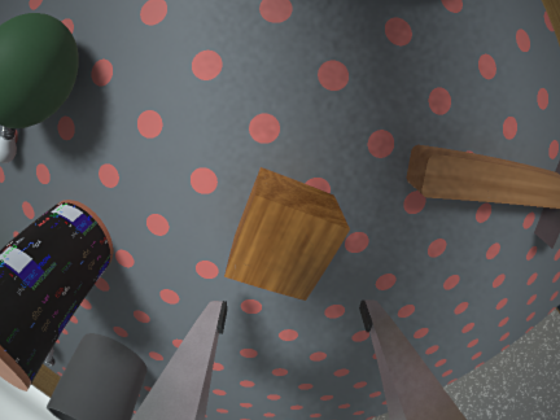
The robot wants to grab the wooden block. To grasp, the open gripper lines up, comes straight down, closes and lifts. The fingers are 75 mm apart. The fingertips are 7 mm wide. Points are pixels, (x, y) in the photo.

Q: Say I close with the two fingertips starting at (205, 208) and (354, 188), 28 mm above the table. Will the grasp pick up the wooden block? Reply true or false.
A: false
